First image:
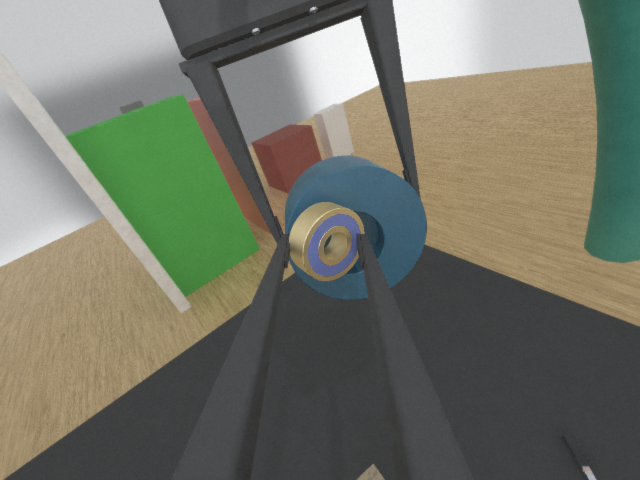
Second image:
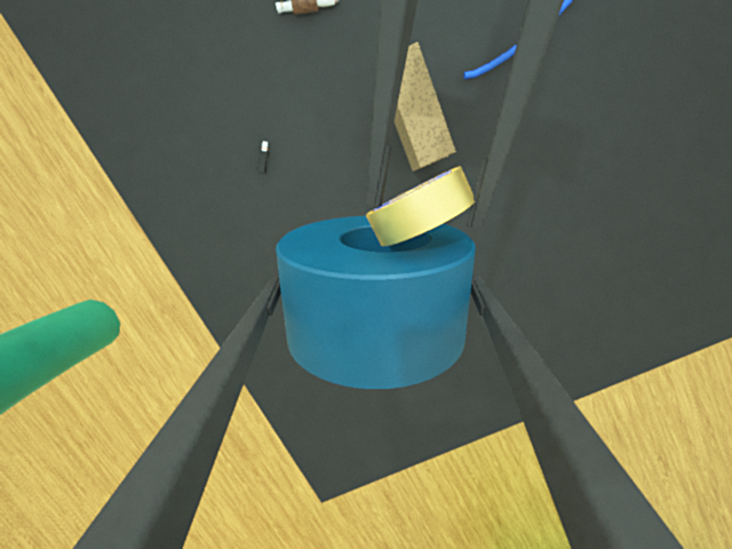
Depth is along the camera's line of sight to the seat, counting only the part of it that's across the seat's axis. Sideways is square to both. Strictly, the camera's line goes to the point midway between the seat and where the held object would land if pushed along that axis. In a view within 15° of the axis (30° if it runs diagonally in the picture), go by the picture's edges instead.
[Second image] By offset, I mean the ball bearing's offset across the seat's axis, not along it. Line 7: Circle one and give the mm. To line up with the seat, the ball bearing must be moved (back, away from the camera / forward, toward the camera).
Back, away from the camera, 15 mm
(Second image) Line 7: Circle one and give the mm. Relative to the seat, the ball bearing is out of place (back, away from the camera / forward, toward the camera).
Forward, toward the camera, 15 mm
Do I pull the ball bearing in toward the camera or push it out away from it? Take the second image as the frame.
Push it out away from the camera, 15 mm.
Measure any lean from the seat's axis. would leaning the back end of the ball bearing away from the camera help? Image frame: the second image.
no
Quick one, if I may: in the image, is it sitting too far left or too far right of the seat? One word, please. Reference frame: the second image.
right
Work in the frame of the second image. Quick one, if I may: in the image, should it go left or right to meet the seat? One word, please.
left
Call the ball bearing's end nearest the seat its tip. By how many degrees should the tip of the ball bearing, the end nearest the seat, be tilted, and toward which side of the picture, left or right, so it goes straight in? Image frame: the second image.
27° to the left
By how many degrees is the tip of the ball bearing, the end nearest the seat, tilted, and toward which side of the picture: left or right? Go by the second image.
27° to the right
